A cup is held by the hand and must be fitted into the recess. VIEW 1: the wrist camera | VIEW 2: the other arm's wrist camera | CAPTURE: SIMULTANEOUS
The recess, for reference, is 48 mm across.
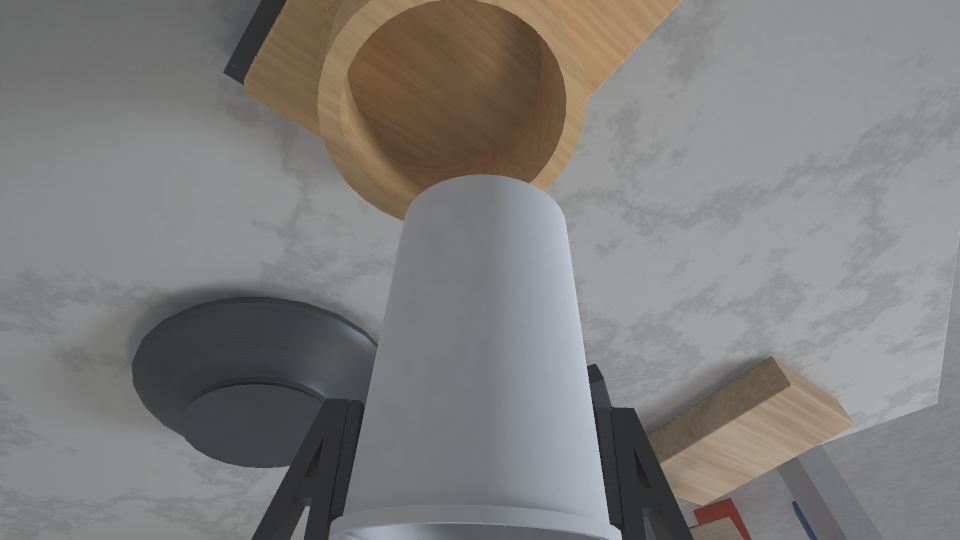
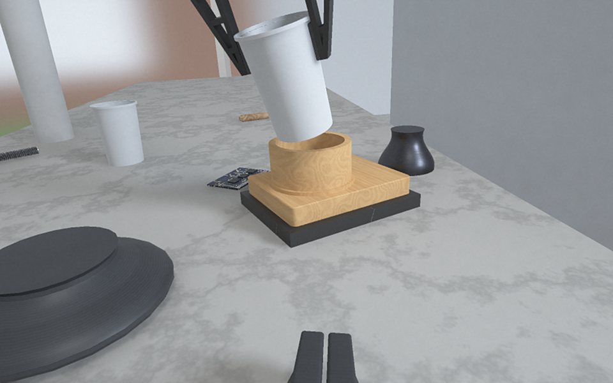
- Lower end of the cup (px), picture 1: (484, 232)
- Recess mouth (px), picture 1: (456, 121)
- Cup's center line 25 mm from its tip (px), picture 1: (481, 332)
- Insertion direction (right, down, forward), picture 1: [-0.13, -0.66, 0.74]
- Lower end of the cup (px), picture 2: (304, 128)
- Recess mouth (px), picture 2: (309, 140)
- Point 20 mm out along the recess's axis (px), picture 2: (308, 111)
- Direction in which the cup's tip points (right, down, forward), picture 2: [0.27, 0.82, 0.51]
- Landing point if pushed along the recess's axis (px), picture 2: (305, 148)
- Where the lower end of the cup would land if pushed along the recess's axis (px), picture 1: (477, 199)
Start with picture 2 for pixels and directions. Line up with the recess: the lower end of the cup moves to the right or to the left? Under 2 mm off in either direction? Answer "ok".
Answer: Right
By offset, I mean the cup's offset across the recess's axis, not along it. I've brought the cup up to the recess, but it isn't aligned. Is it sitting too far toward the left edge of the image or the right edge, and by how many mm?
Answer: The left edge, 3 mm
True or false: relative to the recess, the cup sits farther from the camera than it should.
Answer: False
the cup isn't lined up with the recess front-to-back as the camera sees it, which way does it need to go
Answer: back, away from the camera
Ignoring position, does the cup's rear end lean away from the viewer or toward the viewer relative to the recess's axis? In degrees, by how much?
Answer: 10° toward
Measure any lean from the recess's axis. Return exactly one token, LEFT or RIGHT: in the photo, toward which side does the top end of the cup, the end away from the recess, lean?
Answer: LEFT
